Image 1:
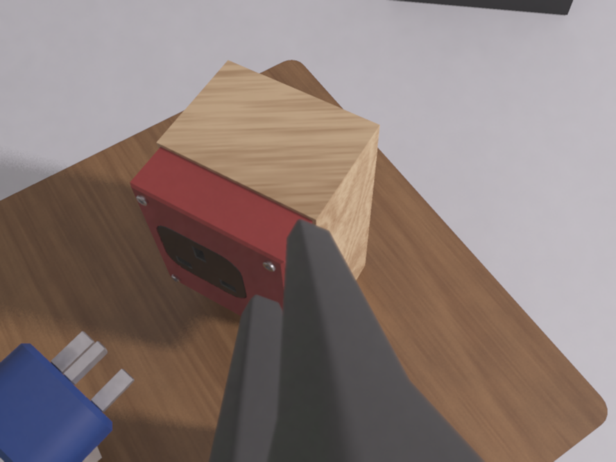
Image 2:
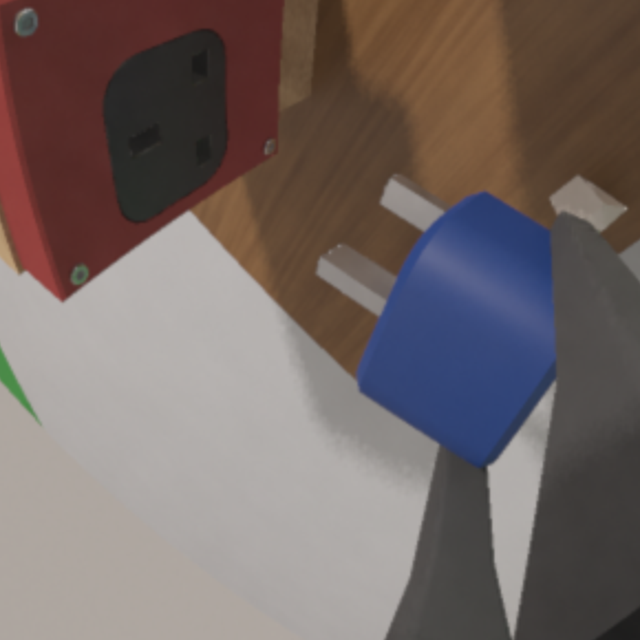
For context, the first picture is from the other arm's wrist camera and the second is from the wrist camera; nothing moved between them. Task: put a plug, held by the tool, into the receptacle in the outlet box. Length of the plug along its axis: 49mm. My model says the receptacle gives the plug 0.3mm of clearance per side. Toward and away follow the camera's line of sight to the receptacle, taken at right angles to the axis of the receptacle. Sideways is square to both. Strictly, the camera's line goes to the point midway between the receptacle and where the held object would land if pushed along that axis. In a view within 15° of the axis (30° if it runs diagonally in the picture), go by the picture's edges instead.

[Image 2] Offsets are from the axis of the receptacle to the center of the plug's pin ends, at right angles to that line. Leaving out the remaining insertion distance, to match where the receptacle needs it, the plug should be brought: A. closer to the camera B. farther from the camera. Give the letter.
A
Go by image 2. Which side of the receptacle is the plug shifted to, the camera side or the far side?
The far side, 12.9 mm.
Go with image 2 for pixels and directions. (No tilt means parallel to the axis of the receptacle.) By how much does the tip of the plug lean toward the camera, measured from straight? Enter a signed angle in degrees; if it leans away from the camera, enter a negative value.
7°
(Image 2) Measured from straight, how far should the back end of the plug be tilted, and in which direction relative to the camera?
7°, toward the camera
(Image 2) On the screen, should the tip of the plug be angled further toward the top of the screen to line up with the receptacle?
No
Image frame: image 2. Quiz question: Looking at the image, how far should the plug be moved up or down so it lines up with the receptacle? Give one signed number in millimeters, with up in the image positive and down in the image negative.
+5.7 mm
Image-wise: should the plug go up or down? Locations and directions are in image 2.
Up
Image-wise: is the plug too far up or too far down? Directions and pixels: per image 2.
Too far down
